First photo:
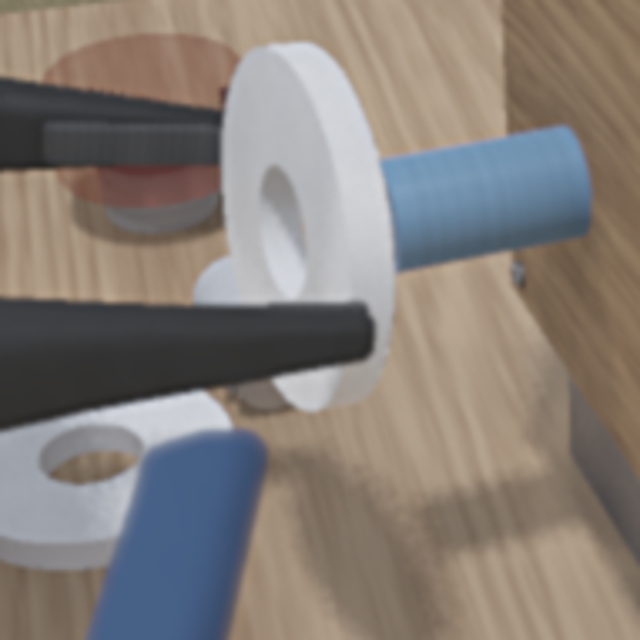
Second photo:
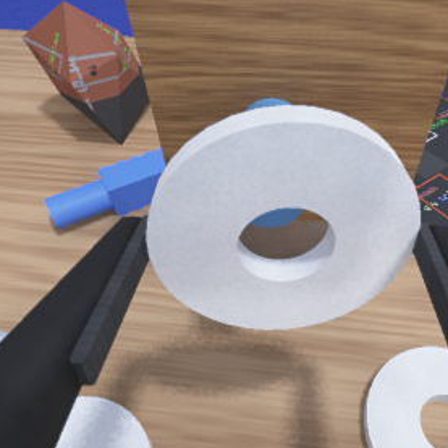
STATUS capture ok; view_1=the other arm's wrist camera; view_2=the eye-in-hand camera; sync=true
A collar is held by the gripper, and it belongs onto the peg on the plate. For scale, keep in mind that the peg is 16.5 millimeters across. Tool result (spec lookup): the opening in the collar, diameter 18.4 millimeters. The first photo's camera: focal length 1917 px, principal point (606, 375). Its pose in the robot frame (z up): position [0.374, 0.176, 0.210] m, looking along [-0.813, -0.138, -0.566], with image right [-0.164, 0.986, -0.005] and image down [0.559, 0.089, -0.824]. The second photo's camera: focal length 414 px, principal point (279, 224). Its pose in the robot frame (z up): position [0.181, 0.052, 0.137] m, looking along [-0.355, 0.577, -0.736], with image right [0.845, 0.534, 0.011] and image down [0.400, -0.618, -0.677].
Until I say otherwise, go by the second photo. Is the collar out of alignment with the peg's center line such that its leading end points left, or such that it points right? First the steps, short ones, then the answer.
Leading end at (283, 226)
10 mm back along its center line: (288, 261)
If it were straight, that would be at (281, 266)
The difference has a component of 6.5 px right
At about 5.57 px/mm, that's 6.5 / 5.57 = 1.2 mm
Its back end leans asin(1.2 / 10) = 7° that way, so its leading end points left
Answer: Left

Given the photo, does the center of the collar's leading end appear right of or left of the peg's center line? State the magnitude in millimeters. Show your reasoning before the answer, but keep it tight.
Leading end at (283, 226), peg at (267, 201)
Gap along the axis ≈ 9.4 mm
Pushed straight on, it lands at (284, 193)
Its miss has a component of 16.7 px right
Scale that way ≈ 4.66 px/mm
Offset = 16.7 / 4.66 = 3.6 mm
Answer: Right, 3.6 mm

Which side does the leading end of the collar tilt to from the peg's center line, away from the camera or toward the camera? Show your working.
If it were straight, the collar would be seen about 48° from end-on
It's seen about 40° from end-on
Its back end leans 48 - 40 = 8° toward the camera, so its leading end points away from the camera
Answer: Away

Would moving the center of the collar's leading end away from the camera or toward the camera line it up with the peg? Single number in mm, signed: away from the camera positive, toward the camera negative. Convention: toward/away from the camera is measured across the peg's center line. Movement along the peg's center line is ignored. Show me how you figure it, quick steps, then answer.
The second photo: leading end at (283, 226), peg at (267, 201)
The first photo: leading end at (324, 225), peg at (384, 217)
Let g be the gap along the axis, d the offset away from the second photo's camera, and s the offset to the right in the second photo
s ≈ 3.6 mm
In the second photo it looks 4.5 mm out along the axis: 0.7 g + 0.71 d - 0.02 s = 4.5
In the first photo it looks 8.3 mm out along the axis: 0.98 g + 0.11 d - 0.17 s = 8.3
Solving: g = 9.4 mm, d = -2.8 mm
Answer: 2.8
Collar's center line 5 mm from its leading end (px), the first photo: (289, 230)
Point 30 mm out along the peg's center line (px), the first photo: (173, 257)
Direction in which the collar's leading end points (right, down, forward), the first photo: [0.87, -0.16, 0.46]
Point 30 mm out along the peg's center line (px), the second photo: (258, 326)
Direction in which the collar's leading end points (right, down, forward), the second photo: [-0.09, -0.64, 0.77]
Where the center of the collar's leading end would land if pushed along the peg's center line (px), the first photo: (389, 213)
